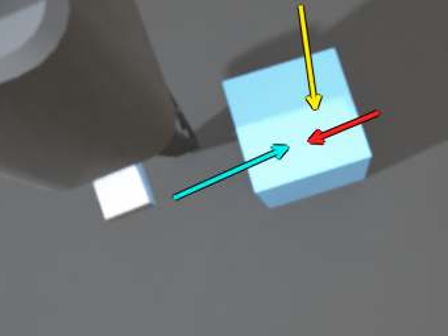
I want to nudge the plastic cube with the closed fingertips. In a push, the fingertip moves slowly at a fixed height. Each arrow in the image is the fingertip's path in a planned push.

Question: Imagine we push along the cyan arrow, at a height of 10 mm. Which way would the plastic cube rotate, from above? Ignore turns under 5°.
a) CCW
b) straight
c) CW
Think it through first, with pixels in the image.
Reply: The push goes from [174, 197] to [285, 147].
In the image, it goes mostly right.
The center of mass is at [299, 134]. Projected to the push's height, it's at [301, 142].
The push's line passes through the center of mass.
Pushing right, through the center of mass, slides it with almost no turn.
Answer: b
